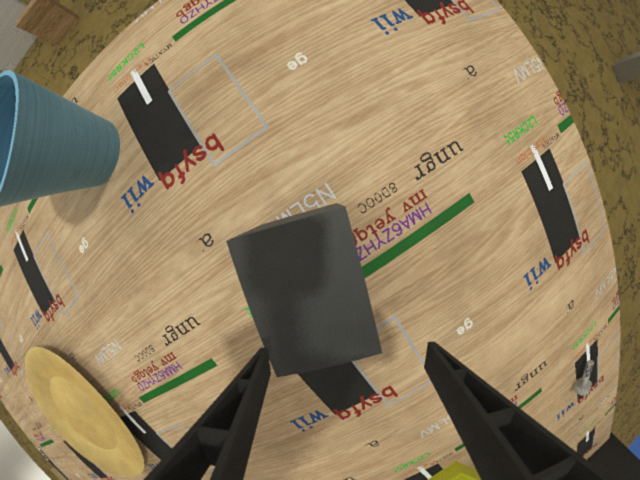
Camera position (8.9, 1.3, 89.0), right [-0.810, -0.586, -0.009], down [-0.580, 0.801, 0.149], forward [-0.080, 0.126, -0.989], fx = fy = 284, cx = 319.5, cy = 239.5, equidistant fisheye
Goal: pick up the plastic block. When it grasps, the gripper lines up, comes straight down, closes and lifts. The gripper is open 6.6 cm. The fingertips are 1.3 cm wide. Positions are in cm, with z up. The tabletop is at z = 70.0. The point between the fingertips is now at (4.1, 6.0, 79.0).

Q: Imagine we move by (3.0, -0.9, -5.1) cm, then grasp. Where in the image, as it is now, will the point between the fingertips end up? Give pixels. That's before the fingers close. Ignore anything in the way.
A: (307, 272)

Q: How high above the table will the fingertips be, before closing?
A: 3.9 cm

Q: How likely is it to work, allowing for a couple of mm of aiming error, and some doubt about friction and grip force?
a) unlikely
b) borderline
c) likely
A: c

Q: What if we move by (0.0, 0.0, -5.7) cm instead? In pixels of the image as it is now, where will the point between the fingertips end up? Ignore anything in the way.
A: (341, 308)

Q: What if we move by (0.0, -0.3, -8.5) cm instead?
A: (340, 290)

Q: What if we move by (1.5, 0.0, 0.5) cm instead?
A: (318, 349)
